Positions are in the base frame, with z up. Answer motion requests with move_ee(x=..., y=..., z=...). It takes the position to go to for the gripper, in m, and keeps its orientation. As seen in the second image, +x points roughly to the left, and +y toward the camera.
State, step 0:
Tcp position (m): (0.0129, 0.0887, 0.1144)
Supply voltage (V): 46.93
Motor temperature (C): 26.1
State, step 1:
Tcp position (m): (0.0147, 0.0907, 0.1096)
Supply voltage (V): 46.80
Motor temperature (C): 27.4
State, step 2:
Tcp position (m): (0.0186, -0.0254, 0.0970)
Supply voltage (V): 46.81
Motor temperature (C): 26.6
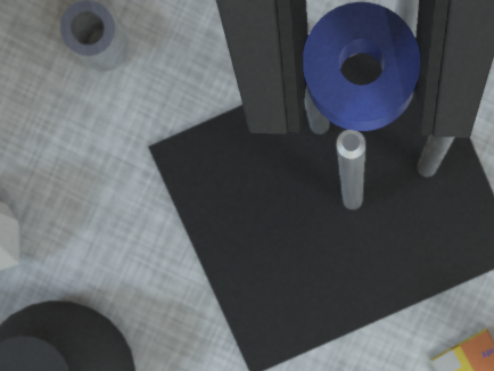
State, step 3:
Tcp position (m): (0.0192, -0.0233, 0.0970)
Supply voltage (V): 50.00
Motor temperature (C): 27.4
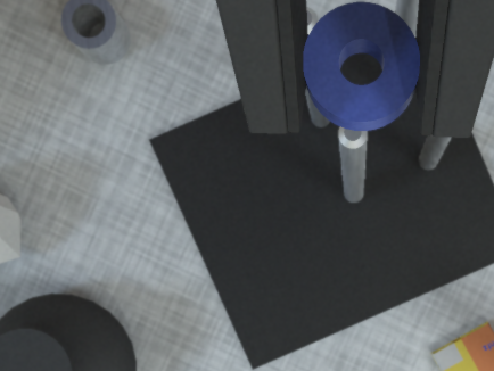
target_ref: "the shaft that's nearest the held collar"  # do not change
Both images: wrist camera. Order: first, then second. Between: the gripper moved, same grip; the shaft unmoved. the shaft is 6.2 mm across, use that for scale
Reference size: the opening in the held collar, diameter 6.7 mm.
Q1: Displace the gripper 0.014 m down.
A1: move_ee(x=0.0192, y=-0.0233, z=0.0830)

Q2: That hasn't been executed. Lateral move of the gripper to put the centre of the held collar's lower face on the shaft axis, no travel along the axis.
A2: move_ee(x=0.0206, y=-0.0249, z=0.0970)

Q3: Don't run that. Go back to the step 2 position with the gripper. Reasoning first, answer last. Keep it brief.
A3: Now at (0.0192, -0.0233, 0.0970)
Move by (-0.0006, -0.0021, 0.0000)
x: 0.0192 - 0.0006 = 0.0186
y: -0.0233 - 0.0021 = -0.0254
z: 0.0970 + 0.0000 = 0.0970
Answer: move_ee(x=0.0186, y=-0.0254, z=0.0970)

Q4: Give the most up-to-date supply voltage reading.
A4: 50.00 V
